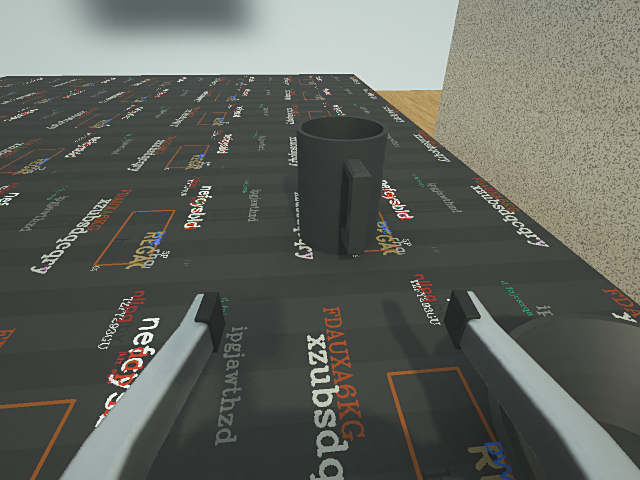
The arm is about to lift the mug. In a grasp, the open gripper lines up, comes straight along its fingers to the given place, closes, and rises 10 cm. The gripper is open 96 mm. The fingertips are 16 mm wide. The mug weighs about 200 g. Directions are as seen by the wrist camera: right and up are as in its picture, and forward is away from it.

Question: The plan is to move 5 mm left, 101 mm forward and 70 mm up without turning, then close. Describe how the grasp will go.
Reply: It's held firmly, and lifts cleanly.
